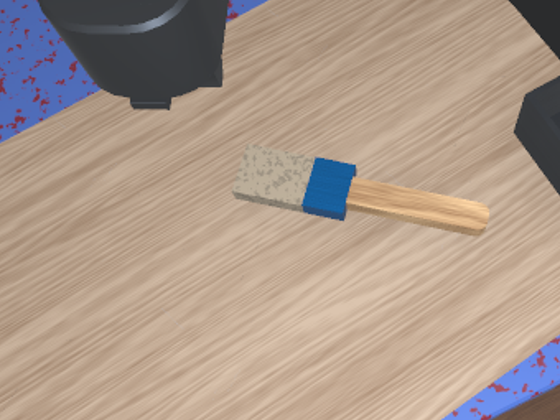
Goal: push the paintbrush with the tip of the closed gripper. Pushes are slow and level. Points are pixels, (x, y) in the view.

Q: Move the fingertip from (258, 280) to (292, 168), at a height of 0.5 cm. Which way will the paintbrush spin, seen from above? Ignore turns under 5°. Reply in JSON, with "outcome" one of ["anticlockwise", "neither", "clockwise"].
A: {"outcome": "clockwise"}
